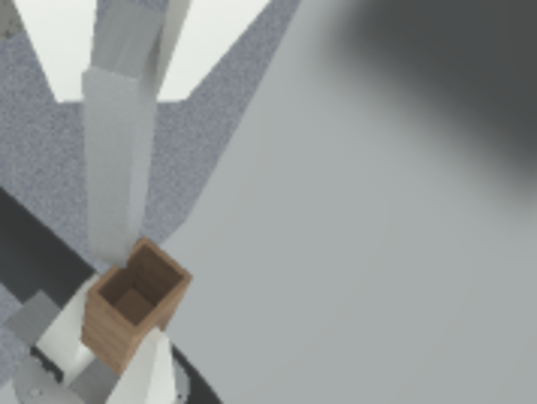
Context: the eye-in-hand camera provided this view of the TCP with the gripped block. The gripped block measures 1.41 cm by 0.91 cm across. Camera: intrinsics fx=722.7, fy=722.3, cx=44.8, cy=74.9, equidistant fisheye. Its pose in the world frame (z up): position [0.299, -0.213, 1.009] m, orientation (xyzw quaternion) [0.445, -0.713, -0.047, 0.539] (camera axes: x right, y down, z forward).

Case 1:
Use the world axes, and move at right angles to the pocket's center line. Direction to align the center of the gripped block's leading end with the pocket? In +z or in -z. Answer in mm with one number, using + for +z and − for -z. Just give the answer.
11
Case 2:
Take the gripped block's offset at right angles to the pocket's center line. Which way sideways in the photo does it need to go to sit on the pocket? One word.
right
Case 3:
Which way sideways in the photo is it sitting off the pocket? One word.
left
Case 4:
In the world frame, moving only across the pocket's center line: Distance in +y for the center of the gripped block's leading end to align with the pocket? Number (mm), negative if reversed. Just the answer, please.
3
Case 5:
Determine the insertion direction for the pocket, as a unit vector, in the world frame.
[-1.00, 0.00, -0.02]
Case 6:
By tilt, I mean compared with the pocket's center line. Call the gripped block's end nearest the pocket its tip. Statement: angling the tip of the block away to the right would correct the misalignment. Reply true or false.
false
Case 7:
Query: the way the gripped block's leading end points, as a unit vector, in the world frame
[-1.00, -0.04, 0.03]
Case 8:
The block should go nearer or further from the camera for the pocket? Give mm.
Nearer, 8 mm.
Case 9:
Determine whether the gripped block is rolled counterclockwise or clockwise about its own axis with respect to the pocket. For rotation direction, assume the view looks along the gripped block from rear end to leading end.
counterclockwise
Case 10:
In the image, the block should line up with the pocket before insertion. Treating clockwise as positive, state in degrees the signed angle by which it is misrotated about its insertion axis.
-22°
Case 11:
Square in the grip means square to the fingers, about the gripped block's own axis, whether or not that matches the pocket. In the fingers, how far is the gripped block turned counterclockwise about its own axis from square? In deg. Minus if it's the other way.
-24
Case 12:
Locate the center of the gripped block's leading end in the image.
(116,238)
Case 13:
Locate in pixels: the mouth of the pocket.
(140,284)
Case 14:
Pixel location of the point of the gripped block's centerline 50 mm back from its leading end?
(121,140)
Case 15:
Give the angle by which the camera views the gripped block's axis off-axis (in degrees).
22°
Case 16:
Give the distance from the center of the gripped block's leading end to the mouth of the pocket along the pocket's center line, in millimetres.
8 mm
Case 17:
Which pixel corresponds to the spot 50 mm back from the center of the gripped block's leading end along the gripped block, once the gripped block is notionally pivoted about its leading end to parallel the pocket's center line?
(136,140)
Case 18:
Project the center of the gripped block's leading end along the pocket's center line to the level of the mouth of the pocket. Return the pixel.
(114,249)
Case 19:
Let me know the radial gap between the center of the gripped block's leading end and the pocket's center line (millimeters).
12 mm
